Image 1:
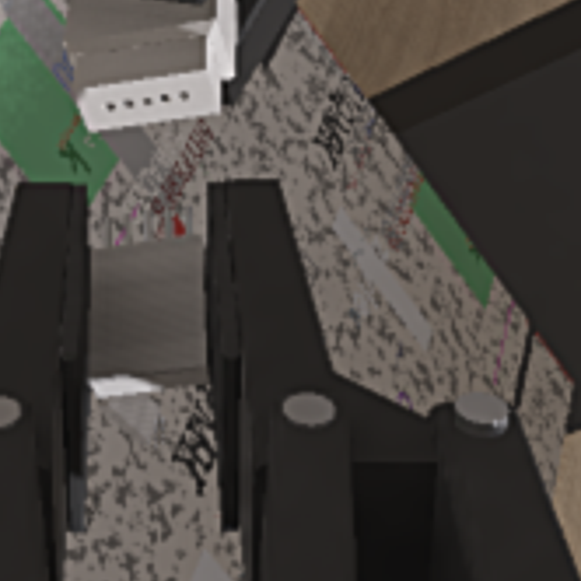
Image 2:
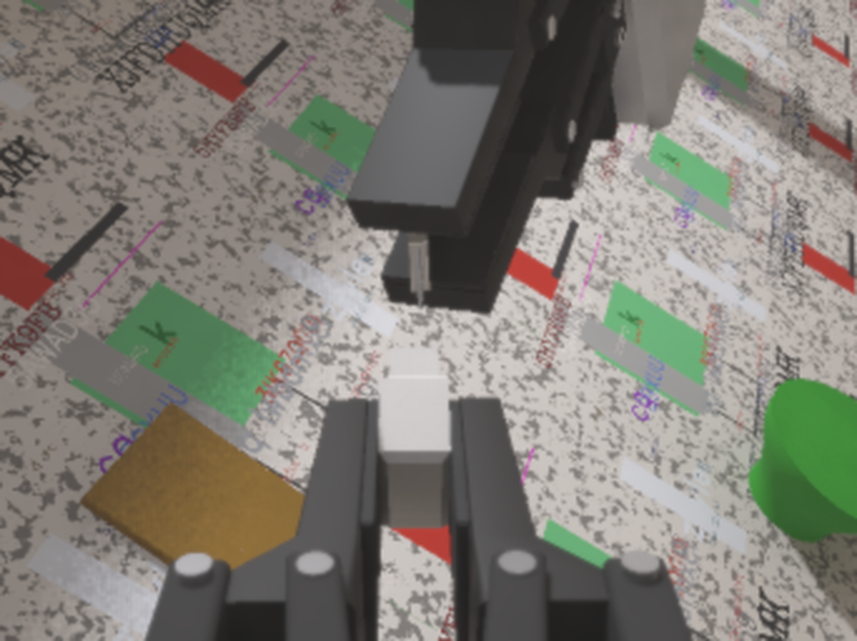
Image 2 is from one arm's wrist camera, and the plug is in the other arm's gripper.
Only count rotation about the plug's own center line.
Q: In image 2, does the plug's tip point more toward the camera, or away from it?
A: toward
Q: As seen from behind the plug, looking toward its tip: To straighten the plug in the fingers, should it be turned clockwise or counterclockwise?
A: clockwise
